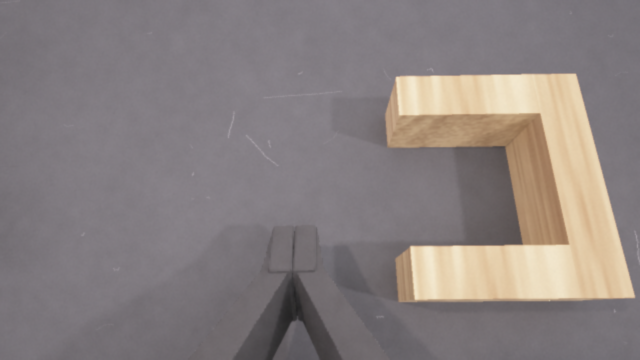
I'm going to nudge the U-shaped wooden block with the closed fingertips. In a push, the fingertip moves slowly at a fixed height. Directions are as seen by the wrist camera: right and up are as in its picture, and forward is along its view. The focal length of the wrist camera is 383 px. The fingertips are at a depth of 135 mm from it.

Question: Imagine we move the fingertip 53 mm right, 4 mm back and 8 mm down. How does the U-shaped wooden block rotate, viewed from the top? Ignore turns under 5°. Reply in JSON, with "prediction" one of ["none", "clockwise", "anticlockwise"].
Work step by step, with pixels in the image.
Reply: The push goes from [297, 251] to [451, 275].
In the image, it goes mostly right.
The center of mass is at [504, 188].
The push's line passes below the center of mass.
Pushing right, below the center of mass, turns it counterclockwise.
Answer: {"prediction": "anticlockwise"}
